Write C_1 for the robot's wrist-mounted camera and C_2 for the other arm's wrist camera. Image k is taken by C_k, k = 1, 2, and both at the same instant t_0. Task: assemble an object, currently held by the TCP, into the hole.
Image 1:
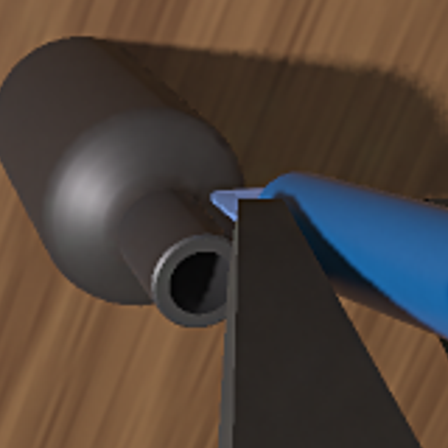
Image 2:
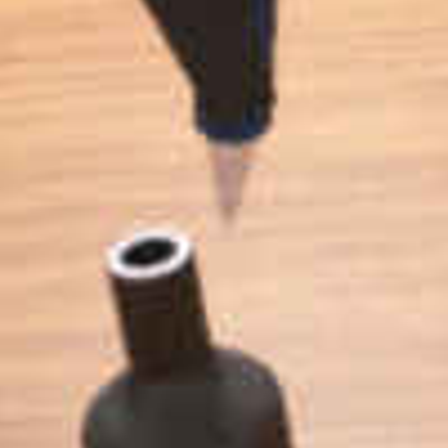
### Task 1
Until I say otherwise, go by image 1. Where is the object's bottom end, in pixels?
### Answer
(217, 197)
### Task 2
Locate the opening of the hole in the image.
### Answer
(202, 283)
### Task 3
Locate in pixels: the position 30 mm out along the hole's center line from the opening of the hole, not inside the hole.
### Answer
(288, 394)
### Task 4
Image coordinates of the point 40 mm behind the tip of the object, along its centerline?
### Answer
(424, 264)
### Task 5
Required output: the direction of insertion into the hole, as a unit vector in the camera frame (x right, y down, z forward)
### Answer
[-0.10, -0.36, 0.93]
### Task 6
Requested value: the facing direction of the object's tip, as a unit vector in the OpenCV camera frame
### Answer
[-0.26, -0.19, 0.95]
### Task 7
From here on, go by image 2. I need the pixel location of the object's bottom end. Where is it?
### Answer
(228, 222)
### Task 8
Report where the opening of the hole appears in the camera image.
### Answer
(149, 253)
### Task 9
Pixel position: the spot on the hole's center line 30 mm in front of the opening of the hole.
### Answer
(109, 65)
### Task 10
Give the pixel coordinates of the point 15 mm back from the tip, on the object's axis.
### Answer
(232, 137)
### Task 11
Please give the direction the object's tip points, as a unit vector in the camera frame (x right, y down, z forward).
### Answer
[-0.14, 0.85, 0.52]
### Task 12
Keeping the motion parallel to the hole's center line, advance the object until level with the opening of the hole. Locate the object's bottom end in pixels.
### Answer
(231, 234)
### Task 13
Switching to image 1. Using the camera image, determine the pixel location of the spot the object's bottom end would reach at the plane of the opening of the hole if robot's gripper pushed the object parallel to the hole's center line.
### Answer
(212, 192)
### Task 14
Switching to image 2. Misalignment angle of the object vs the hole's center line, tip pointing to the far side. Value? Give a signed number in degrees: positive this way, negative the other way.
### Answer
+9
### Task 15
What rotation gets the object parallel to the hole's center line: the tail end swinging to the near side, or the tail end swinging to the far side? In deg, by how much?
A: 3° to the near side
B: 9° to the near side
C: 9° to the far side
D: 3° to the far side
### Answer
C
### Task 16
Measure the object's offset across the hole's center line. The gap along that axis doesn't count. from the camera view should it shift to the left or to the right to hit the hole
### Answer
to the left
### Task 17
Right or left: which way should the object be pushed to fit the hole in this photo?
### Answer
It should be pushed to the left.
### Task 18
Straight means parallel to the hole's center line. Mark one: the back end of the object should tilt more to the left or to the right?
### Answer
left
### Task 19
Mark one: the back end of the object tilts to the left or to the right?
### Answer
right
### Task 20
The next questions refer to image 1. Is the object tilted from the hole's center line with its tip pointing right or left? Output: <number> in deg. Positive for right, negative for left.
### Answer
-9
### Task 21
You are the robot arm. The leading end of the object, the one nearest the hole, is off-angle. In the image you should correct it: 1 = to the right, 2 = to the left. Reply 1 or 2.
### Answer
1
